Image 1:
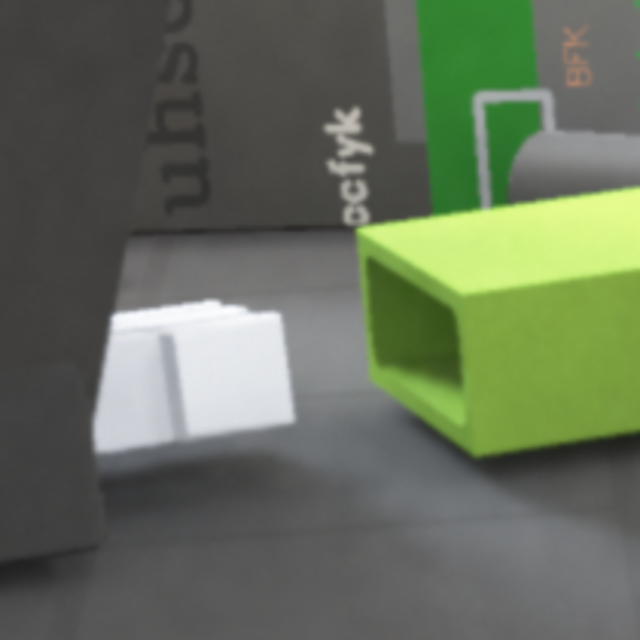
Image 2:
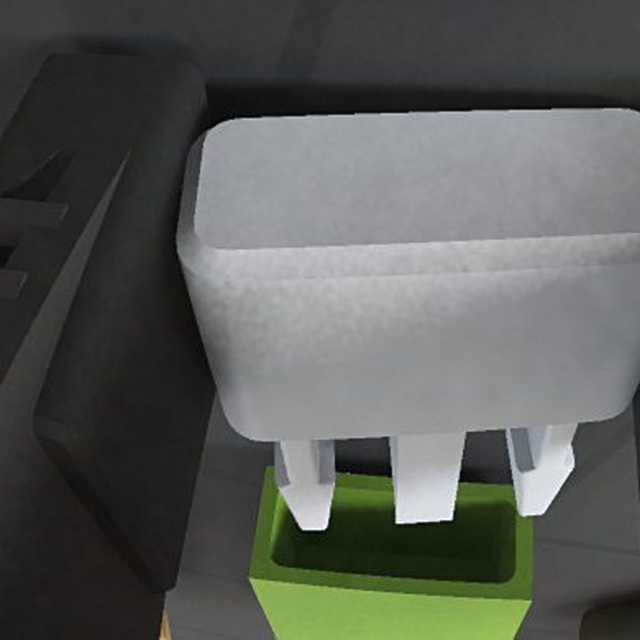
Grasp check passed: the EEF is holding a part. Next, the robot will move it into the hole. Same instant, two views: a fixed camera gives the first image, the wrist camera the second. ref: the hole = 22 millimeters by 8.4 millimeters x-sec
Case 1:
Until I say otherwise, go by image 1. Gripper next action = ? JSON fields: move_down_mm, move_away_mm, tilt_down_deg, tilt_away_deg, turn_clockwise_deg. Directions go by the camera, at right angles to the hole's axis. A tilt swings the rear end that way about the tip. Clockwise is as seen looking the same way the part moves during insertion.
{"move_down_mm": 0.1, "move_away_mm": -2.0, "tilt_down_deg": 0, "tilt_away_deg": 0, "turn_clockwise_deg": 9}
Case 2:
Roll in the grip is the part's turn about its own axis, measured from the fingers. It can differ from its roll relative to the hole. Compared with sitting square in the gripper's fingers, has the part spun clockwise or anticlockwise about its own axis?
Anticlockwise
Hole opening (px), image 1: (414, 338)
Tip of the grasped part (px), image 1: (252, 361)
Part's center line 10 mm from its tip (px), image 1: (115, 382)
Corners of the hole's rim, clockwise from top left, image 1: (364, 252), (457, 310), (466, 430), (373, 364)
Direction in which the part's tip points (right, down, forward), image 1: [0.94, -0.18, 0.28]
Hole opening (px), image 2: (394, 533)
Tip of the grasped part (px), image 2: (419, 480)
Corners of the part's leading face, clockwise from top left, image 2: (298, 443), (530, 429), (545, 513), (300, 530)
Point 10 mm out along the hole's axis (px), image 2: (394, 489)
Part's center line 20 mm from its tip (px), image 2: (429, 342)
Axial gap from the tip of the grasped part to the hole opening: 11 mm
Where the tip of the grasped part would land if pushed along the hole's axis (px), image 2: (416, 531)
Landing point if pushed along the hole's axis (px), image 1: (406, 338)
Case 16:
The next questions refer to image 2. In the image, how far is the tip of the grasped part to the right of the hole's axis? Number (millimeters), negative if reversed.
2
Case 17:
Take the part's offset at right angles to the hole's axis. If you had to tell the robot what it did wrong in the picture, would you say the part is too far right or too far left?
I'd say it's too far right.
